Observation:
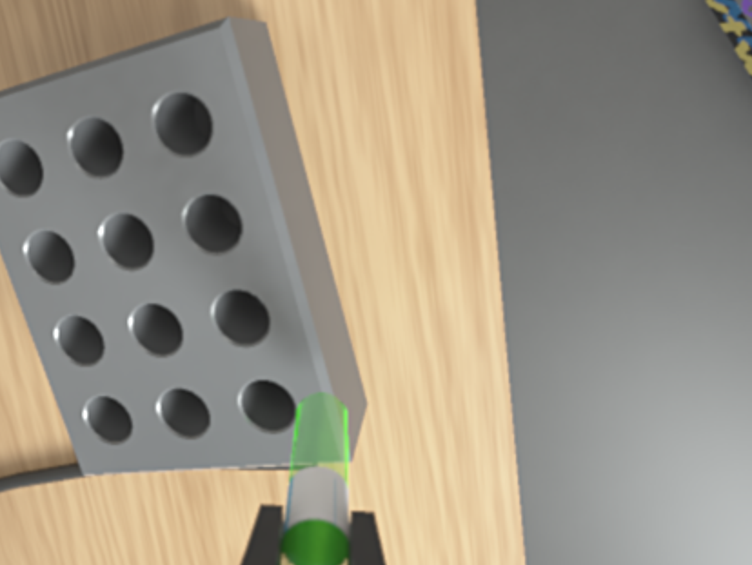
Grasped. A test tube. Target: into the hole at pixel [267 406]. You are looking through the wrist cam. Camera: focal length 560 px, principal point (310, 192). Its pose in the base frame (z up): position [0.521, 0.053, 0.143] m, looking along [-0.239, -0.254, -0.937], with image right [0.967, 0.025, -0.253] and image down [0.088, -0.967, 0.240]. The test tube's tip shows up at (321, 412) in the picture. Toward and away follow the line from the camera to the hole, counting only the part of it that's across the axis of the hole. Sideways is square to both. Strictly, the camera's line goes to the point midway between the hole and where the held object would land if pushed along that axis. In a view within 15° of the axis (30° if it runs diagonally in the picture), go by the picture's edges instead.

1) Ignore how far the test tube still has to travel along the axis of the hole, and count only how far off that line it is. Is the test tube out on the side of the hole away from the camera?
No

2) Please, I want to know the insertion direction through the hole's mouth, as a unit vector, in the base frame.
[0.00, 0.00, -1.00]

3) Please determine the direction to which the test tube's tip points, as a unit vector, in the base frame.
[-0.20, 0.01, -0.98]

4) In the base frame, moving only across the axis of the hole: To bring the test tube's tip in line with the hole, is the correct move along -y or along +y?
-y

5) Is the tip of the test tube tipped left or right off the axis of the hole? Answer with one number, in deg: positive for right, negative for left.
-11.2

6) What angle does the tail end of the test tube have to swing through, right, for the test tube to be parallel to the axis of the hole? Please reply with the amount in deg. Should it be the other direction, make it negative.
-11.2

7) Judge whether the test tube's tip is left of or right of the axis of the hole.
right

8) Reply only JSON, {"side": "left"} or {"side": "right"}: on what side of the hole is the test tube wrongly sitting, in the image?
{"side": "right"}

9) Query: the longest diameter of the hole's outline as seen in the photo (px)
58

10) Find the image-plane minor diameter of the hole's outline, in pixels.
47

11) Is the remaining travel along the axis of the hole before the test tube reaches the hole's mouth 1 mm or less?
no

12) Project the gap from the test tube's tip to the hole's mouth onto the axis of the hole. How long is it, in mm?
10 mm

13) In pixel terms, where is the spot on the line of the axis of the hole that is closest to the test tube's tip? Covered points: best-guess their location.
(253, 431)

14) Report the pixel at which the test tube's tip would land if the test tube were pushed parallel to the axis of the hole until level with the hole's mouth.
(331, 387)

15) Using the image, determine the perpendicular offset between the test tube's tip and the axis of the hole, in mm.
18
